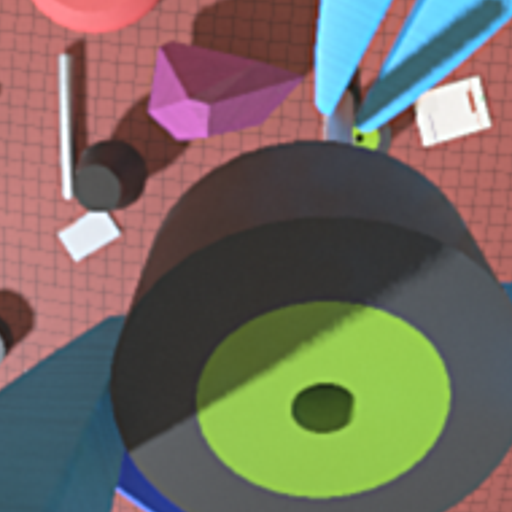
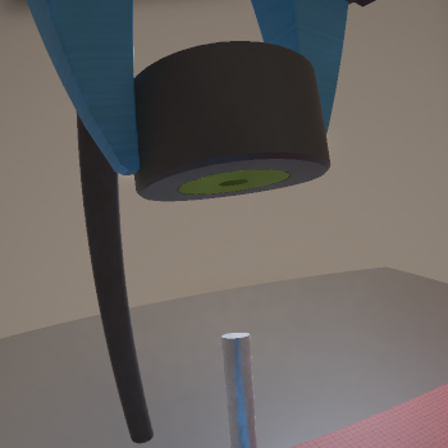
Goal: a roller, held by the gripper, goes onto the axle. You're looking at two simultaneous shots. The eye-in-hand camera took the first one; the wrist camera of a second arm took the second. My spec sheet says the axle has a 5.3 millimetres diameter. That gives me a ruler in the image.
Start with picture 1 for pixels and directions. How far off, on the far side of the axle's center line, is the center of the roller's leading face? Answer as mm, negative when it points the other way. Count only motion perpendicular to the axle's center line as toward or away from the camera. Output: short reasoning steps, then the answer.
Picture 1: leading end at (313, 296), axle at (336, 192)
Picture 2: leading end at (234, 182), axle at (235, 335)
Let g be the gap along the axis, d the offset away from picture 1's camera, and s the offset to the right in picture 1
s ≈ -2.0 mm
In picture 1 it looks 11.2 mm out along the axis: 0.37 g + 0.93 d + 0.02 s = 11.2
In picture 2 it looks 28.3 mm out along the axis: 0.98 g + 0.18 d - 0.08 s = 28.3
Solving: g = 28.6 mm, d = 0.7 mm
So: 0.7
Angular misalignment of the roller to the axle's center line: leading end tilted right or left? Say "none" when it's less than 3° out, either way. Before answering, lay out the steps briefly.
Leading end at (313, 296)
10 mm back along its center line: (318, 346)
If it were straight, that would be at (308, 346)
The difference has a component of 9.1 px right
At about 10.64 px/mm, that's 9.1 / 10.64 = 0.9 mm
Its rear end leans asin(0.9 / 10) = 5° that way, so its leading end points left
So: Left
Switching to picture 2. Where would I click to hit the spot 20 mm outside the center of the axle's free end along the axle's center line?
(228, 226)
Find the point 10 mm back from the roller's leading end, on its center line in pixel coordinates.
(227, 133)
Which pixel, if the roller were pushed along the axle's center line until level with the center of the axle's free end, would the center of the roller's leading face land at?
(243, 333)
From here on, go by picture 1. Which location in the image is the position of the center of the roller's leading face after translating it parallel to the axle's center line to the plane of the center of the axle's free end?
(321, 197)
